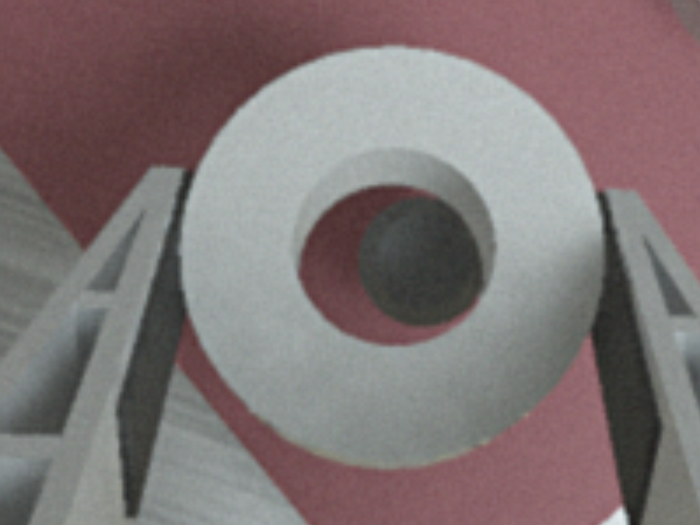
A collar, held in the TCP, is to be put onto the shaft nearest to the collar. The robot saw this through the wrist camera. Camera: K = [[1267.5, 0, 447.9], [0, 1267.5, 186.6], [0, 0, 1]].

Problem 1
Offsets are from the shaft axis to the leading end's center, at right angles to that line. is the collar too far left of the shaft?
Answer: yes
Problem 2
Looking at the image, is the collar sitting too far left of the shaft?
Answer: Yes
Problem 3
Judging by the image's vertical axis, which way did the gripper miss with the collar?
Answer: Down
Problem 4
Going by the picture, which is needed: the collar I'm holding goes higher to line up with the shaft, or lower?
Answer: higher
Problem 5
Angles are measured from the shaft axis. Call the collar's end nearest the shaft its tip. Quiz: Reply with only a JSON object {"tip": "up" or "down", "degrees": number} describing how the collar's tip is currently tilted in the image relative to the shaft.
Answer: {"tip": "down", "degrees": 11}
